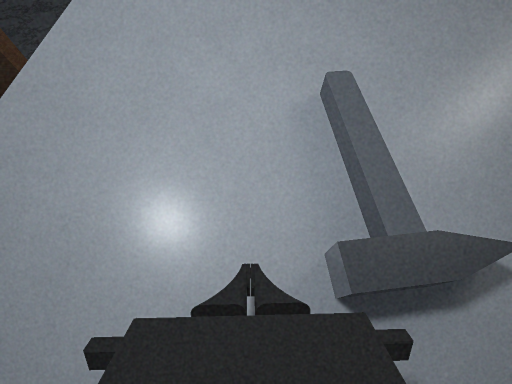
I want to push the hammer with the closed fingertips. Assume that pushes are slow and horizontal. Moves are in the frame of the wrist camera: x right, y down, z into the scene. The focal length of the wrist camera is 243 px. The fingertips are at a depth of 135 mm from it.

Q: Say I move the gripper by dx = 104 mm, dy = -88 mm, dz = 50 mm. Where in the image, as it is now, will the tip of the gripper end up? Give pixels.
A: [388, 130]

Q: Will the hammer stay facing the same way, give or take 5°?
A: No.

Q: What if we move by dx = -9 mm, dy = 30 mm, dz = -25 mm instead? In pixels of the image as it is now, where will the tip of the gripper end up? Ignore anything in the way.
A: [229, 351]

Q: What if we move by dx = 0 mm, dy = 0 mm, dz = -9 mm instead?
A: [250, 272]

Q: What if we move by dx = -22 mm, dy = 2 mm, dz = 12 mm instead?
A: [215, 265]
